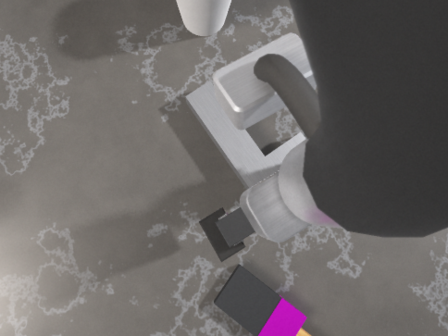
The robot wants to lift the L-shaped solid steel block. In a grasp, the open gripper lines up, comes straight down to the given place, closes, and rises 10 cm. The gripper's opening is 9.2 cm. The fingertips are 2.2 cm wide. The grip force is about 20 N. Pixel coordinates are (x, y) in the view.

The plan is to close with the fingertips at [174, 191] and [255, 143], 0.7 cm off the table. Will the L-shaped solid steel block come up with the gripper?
Yes.
